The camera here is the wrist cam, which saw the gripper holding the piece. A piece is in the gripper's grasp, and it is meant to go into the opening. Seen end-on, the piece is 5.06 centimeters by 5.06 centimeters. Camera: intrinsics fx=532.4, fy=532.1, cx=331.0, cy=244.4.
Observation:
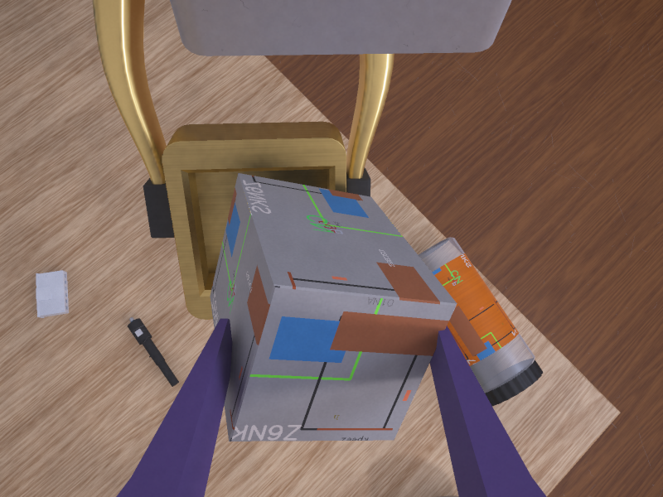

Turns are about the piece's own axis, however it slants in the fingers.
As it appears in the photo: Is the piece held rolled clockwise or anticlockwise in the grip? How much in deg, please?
17° clockwise
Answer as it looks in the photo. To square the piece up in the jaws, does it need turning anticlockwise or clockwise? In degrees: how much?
17° anticlockwise
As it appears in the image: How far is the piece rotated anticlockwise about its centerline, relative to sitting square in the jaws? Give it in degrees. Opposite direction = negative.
-17
